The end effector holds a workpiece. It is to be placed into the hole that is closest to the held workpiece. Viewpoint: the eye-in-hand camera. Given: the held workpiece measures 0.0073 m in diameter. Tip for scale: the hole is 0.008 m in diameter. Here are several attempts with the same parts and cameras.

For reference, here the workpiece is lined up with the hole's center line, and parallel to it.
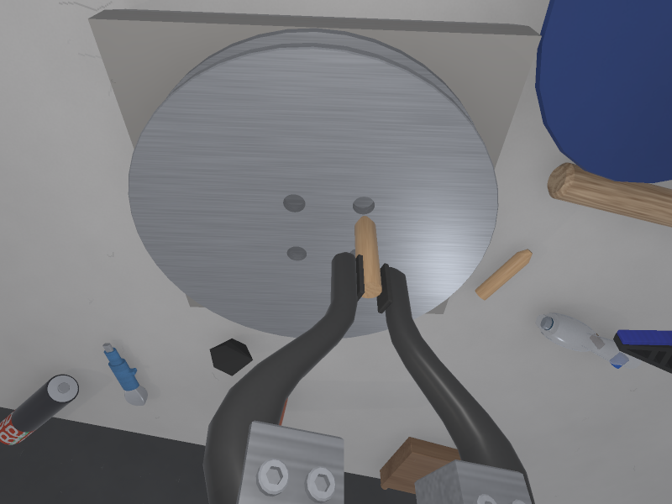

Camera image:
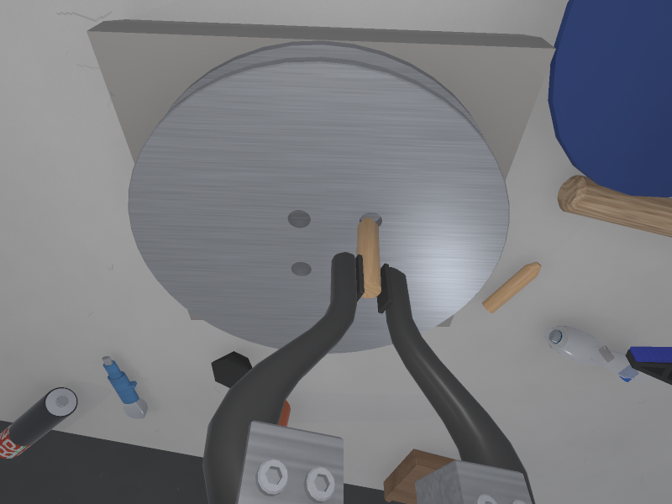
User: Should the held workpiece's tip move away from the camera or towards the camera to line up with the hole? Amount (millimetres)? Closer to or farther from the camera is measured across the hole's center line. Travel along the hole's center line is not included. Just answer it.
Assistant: away, 1.0 mm
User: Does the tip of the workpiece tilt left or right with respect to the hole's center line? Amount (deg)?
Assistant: right, 2.3°
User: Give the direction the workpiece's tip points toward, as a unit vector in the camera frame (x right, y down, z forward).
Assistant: [0.05, -0.67, 0.74]

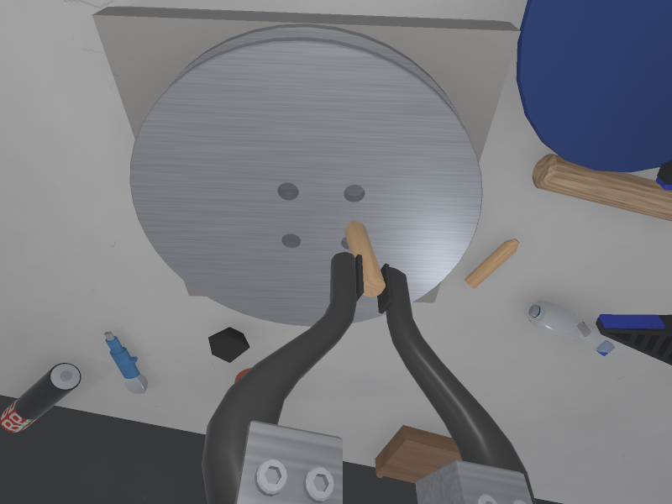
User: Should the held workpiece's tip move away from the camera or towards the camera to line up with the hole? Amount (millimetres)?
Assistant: towards, 1.0 mm
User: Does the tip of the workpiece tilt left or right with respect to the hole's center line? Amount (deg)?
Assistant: left, 9.0°
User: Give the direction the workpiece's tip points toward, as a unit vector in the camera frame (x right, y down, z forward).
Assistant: [-0.14, -0.61, 0.78]

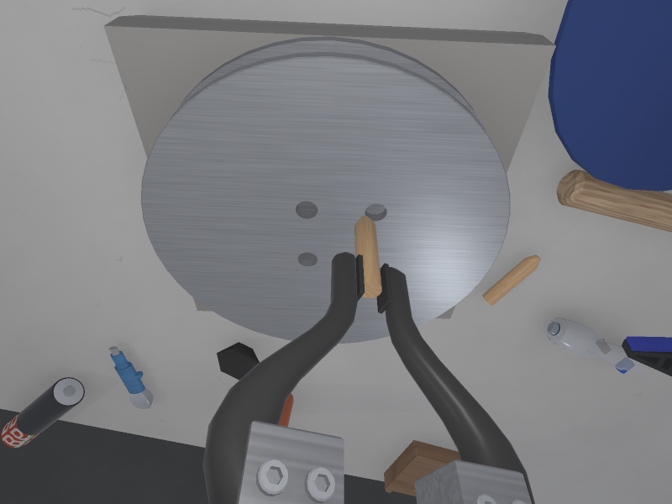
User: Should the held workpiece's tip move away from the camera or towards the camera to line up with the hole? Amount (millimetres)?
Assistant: away, 2.6 mm
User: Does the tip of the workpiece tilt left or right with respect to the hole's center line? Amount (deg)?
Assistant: 0.0°
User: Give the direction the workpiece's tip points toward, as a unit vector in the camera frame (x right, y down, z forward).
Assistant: [0.01, -0.69, 0.73]

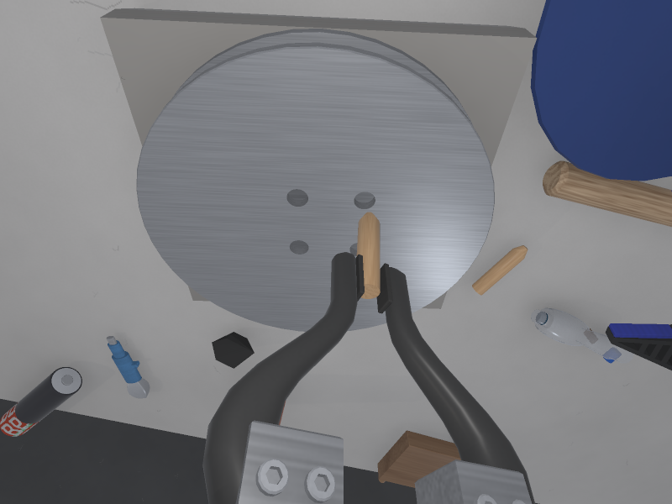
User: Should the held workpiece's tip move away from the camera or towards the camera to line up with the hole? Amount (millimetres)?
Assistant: away, 3.1 mm
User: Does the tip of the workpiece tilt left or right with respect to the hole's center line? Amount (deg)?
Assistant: right, 4.0°
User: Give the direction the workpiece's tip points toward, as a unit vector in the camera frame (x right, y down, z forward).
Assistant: [0.07, -0.74, 0.67]

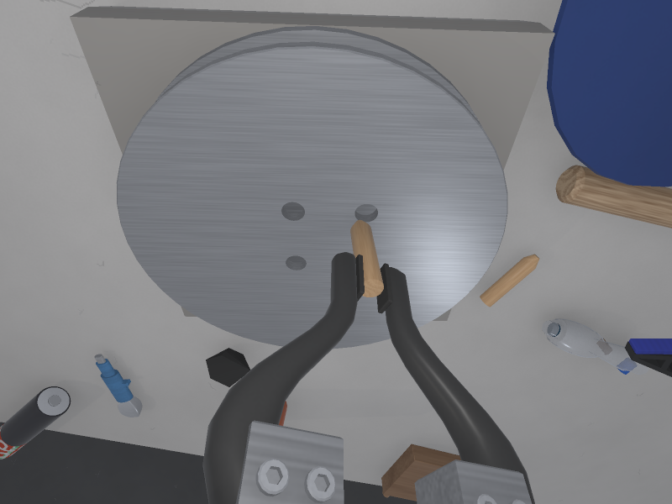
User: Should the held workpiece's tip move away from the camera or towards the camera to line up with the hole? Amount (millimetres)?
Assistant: towards, 4.0 mm
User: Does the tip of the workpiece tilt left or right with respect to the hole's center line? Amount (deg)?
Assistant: left, 3.6°
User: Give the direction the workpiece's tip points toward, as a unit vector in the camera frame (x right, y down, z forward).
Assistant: [-0.06, -0.63, 0.78]
